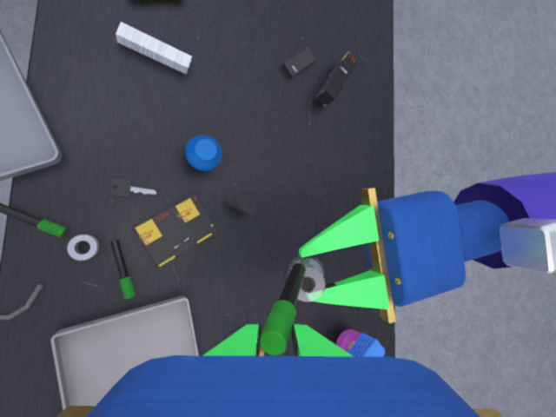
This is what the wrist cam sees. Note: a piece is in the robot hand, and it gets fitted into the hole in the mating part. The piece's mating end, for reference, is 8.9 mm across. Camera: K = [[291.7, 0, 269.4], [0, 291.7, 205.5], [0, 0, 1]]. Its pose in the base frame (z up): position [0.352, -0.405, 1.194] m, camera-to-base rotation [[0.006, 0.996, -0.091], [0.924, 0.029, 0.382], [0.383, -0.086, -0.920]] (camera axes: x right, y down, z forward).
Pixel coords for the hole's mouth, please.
(307, 284)
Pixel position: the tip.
(298, 269)
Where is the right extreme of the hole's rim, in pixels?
(314, 284)
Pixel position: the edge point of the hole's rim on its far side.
(307, 292)
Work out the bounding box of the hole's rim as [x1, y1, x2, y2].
[299, 277, 314, 292]
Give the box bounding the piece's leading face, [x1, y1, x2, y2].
[291, 263, 305, 276]
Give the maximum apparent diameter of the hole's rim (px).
15
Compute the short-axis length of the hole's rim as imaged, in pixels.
15
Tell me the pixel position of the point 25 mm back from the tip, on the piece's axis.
(291, 289)
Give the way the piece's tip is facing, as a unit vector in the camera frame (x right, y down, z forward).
[0.25, -0.24, 0.94]
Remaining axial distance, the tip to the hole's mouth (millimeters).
5.0 mm
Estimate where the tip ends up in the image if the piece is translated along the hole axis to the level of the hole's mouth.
(298, 267)
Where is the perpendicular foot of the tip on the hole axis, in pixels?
(307, 287)
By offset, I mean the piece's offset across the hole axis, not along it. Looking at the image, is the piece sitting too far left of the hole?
Yes
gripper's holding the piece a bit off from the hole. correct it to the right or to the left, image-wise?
to the right
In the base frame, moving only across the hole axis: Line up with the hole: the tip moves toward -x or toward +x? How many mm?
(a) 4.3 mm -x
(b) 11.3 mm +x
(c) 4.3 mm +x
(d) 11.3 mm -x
b
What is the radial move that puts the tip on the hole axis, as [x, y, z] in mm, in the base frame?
[11.3, 5.5, 0.7]
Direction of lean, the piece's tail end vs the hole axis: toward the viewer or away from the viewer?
away
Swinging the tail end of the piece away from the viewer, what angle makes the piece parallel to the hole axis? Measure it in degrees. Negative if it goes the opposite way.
-9
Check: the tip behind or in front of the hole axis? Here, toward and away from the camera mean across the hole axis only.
in front
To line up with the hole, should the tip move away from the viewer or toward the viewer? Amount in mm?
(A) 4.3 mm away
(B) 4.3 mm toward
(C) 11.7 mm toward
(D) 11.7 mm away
D
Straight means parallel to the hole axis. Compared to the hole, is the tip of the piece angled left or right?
Right.
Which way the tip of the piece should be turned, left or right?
It should be turned to the left.
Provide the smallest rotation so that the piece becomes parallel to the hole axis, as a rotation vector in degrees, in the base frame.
[-9, -9, -3]
